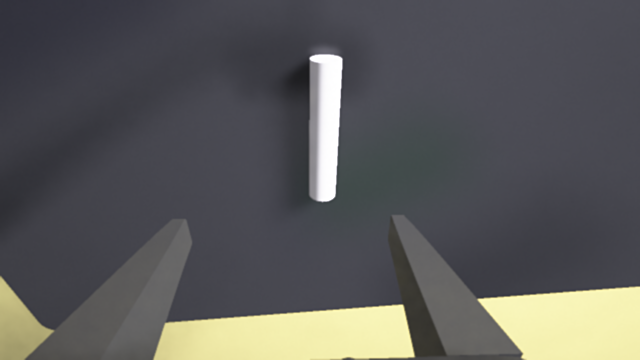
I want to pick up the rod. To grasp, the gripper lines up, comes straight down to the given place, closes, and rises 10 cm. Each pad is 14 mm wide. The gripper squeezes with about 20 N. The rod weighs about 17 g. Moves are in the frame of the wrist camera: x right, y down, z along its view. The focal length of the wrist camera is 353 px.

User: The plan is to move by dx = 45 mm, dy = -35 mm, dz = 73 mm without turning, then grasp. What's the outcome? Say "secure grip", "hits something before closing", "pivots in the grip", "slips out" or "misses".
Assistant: secure grip

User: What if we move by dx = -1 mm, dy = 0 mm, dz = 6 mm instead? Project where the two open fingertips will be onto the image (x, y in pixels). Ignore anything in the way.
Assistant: [192, 228] and [384, 224]

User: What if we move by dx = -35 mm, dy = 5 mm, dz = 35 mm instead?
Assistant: [146, 230] and [308, 227]

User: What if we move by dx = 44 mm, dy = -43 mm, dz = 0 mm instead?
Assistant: [296, 125] and [495, 122]

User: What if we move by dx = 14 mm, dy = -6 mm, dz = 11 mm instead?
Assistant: [230, 213] and [415, 210]
